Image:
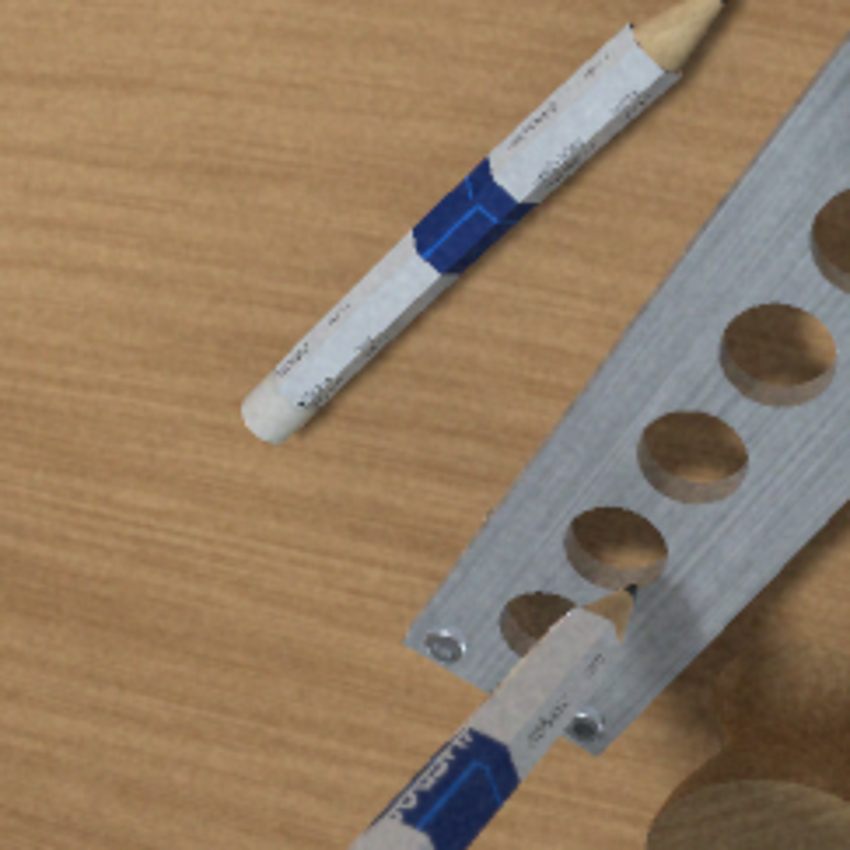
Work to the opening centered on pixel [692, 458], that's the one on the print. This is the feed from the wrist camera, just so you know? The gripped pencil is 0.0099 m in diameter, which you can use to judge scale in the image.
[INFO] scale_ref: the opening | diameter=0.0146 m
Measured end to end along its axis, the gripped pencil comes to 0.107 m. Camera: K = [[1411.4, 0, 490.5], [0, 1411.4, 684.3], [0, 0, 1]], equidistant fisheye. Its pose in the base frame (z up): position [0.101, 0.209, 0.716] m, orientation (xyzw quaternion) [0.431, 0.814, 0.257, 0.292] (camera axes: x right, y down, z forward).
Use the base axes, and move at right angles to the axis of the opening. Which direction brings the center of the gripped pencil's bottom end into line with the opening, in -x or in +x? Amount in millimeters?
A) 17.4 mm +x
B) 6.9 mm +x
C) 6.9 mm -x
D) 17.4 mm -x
D

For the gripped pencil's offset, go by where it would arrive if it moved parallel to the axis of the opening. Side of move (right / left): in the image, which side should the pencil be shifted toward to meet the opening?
Right

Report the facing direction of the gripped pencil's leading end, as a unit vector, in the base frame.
[0.03, 0.27, -0.96]

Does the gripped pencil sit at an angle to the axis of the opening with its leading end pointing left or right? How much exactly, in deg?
right, 14°

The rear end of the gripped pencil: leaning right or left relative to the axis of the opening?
left

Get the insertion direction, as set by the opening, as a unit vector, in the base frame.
[0.00, 0.00, -1.00]

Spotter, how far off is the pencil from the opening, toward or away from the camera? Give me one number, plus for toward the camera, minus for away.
-17.5 mm

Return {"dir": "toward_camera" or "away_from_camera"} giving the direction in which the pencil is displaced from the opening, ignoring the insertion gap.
{"dir": "away_from_camera"}

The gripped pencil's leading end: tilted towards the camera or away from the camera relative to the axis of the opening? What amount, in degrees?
away, 7°

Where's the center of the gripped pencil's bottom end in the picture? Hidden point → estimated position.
[634, 587]

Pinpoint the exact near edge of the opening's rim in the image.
[704, 412]

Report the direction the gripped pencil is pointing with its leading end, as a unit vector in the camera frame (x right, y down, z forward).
[0.46, -0.50, 0.74]

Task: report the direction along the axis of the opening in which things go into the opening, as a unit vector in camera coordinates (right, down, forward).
[0.25, -0.67, 0.70]

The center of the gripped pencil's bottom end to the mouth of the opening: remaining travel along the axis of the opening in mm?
7.3 mm

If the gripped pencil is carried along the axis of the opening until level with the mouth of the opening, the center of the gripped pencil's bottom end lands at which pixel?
[643, 554]

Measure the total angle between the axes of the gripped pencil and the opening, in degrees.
16°
